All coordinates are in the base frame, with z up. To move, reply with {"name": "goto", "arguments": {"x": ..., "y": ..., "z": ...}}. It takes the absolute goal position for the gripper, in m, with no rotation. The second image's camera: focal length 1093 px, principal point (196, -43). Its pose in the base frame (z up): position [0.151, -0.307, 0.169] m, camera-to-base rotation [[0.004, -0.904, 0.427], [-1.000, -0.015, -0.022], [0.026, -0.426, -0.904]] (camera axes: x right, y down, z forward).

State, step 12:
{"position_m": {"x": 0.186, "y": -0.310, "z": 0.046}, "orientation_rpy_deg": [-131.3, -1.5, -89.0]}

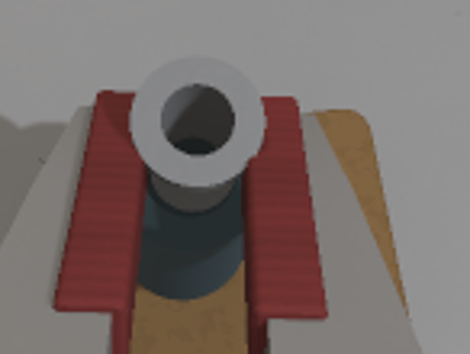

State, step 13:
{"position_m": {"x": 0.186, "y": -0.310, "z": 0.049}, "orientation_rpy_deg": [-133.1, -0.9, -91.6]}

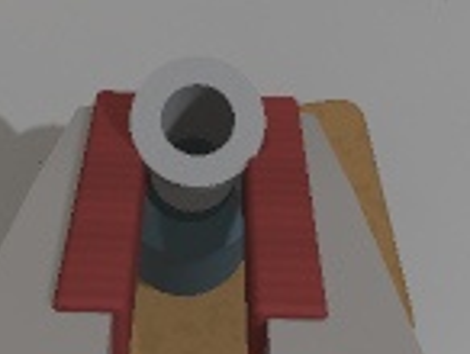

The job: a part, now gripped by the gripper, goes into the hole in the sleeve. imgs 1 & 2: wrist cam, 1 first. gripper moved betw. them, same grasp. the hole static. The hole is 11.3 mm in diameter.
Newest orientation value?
[-133.1, -0.9, -91.6]

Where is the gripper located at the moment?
{"x": 0.186, "y": -0.310, "z": 0.049}

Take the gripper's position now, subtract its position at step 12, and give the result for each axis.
{"x": 0.000, "y": 0.000, "z": 0.003}

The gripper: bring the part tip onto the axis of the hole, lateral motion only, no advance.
{"name": "goto", "arguments": {"x": 0.186, "y": -0.310, "z": 0.049}}
